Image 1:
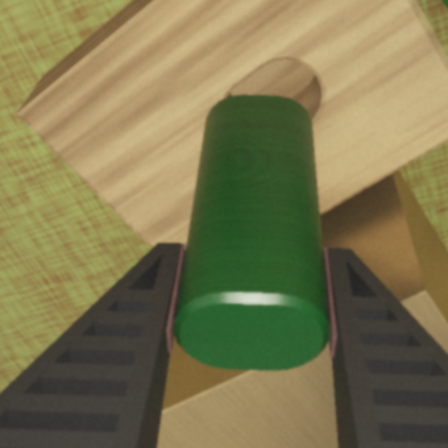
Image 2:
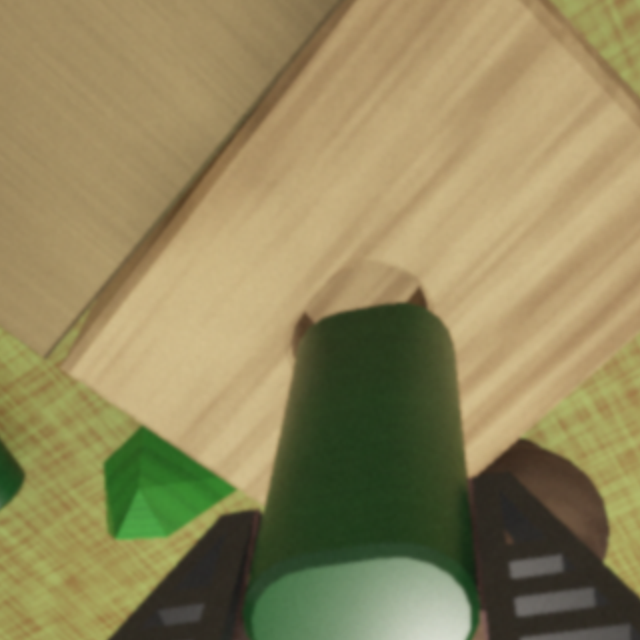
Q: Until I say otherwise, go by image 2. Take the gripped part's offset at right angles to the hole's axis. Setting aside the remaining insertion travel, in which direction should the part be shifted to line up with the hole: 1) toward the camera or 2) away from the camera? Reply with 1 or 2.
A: 2
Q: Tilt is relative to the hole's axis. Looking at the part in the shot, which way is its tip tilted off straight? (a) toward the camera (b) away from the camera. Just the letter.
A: b
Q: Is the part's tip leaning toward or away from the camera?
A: It's leaning away from the camera.
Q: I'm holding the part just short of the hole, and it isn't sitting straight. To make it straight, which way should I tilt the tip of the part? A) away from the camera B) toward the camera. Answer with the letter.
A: B
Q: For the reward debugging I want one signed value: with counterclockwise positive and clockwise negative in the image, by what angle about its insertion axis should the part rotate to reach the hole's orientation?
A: 38°
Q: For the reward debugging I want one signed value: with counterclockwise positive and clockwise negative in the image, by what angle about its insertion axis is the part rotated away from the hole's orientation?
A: -38°
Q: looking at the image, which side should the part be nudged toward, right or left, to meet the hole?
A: left
